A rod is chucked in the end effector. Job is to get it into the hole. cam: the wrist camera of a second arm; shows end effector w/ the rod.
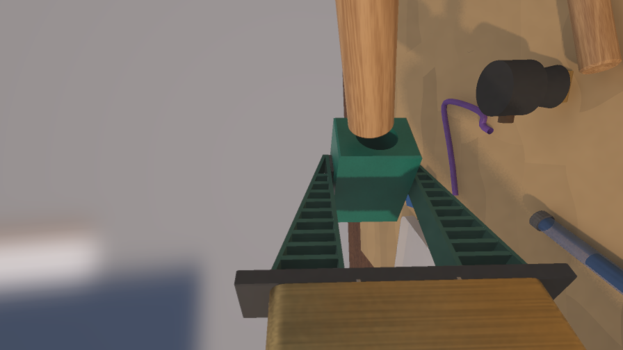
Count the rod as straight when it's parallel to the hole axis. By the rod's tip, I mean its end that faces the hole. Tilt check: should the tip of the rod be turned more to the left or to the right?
left
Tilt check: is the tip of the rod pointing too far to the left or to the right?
right
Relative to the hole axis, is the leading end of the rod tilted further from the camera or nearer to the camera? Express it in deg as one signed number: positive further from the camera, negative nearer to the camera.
+4
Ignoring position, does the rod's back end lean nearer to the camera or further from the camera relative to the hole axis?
Nearer
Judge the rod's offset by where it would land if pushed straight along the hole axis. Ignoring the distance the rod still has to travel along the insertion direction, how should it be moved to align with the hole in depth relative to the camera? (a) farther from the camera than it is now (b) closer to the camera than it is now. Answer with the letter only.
a
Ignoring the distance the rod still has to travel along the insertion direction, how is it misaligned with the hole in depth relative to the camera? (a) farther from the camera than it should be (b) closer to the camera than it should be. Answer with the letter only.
b
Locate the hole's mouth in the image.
(376,135)
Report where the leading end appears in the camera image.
(370,125)
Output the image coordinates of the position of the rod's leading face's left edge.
(351,124)
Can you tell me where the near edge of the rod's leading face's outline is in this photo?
(367,138)
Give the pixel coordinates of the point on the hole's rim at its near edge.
(373,149)
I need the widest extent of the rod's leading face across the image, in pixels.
39 px
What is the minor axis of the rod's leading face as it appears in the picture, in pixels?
25 px
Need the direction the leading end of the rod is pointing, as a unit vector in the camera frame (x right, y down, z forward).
[0.17, 0.65, 0.74]
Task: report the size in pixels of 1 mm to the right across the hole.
2.1
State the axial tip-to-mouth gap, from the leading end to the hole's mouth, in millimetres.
8.6 mm
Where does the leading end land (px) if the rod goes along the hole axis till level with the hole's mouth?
(367,139)
